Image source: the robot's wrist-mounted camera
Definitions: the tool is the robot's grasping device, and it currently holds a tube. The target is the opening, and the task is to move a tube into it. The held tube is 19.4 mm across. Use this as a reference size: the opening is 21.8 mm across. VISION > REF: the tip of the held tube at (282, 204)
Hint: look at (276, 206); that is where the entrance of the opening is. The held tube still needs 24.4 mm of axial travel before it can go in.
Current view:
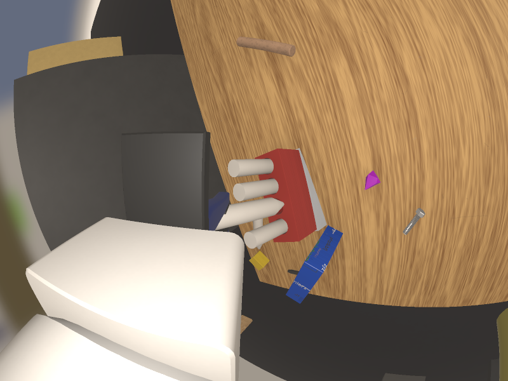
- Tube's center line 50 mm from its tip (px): (246, 212)
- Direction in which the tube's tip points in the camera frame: [0.76, -0.10, 0.64]
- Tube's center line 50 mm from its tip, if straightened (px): (251, 213)
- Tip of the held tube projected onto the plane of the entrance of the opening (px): (293, 200)
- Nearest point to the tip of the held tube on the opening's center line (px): (264, 210)
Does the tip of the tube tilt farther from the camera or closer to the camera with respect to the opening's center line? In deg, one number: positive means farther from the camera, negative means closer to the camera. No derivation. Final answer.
-6.3
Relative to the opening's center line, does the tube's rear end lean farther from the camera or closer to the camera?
Farther
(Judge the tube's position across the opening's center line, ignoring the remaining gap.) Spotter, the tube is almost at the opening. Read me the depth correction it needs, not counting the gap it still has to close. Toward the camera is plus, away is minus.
-28.5 mm
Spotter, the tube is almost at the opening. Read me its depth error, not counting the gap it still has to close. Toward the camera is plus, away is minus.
+28.5 mm
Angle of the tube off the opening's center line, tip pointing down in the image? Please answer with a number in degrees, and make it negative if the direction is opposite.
+3.4
